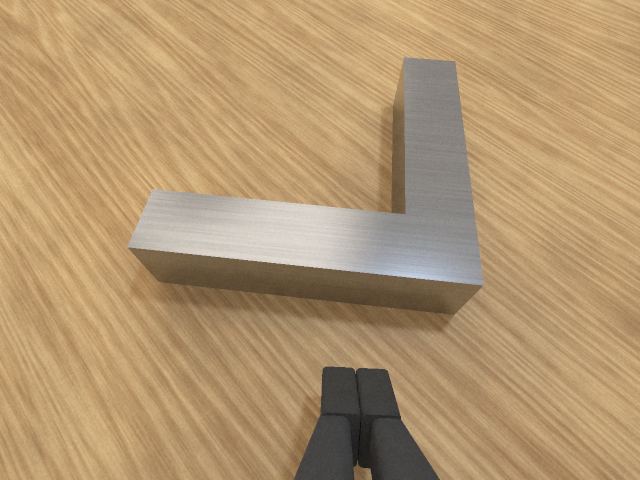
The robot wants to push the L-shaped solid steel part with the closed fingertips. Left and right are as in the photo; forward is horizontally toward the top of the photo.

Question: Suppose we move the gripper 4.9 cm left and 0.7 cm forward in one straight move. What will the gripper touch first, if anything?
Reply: Nothing

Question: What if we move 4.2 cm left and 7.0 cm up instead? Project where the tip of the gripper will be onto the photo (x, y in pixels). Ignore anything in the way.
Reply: (4, 289)

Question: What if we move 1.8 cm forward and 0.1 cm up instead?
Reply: (351, 323)
